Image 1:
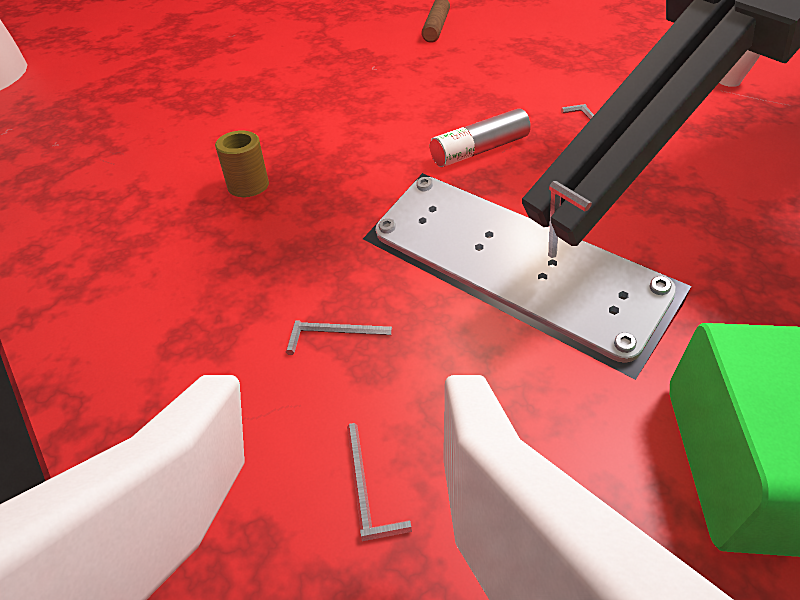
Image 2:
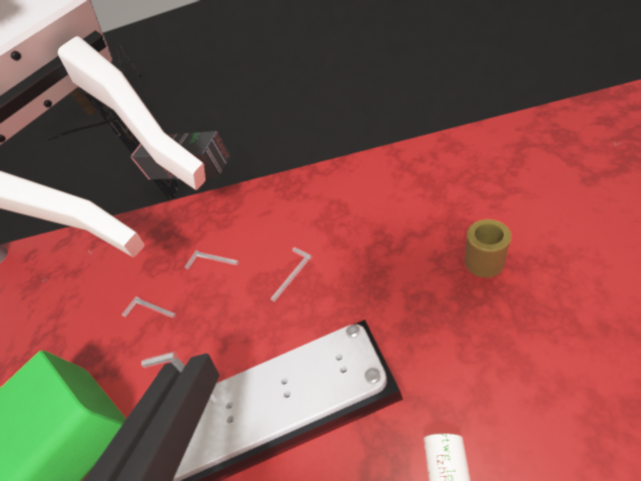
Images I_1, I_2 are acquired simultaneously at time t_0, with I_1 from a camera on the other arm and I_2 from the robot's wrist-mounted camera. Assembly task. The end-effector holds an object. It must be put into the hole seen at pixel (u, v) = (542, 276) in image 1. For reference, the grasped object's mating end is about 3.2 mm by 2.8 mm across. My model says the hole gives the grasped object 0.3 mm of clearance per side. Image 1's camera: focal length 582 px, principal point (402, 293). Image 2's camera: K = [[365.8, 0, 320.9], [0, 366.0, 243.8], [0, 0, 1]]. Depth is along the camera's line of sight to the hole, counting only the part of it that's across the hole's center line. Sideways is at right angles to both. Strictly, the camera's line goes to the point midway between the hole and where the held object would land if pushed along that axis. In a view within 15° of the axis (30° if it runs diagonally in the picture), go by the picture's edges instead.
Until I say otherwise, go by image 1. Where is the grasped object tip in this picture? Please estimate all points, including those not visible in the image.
(552, 254)
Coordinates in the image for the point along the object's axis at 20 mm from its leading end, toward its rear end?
(554, 217)
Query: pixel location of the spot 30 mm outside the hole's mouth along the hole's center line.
(544, 223)
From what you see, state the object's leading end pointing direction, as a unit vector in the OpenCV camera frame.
[0.18, 0.54, 0.82]
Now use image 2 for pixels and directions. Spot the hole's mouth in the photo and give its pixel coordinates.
(229, 405)
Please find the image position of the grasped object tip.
(214, 400)
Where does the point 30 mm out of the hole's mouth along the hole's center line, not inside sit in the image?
(195, 369)
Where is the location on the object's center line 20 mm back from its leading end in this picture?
(190, 375)
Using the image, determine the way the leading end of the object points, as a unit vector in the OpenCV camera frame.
[0.31, 0.75, 0.58]
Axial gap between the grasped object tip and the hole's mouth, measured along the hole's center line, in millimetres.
11 mm
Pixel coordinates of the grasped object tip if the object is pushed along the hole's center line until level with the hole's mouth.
(225, 413)
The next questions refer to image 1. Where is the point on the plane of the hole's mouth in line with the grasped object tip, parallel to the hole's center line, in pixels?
(551, 273)
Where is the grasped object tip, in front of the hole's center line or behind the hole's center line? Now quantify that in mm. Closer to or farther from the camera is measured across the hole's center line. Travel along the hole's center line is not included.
Behind, 2 mm
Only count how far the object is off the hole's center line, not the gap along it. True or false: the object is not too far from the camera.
False
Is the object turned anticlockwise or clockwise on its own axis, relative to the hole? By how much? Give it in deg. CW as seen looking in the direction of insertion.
Unclear from this view: probably between 26 deg clockwise and 7 deg anticlockwise. I'd look again from closer, or from another side.
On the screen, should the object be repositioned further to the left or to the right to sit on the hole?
It should be repositioned further to the left.
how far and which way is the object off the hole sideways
3 mm right
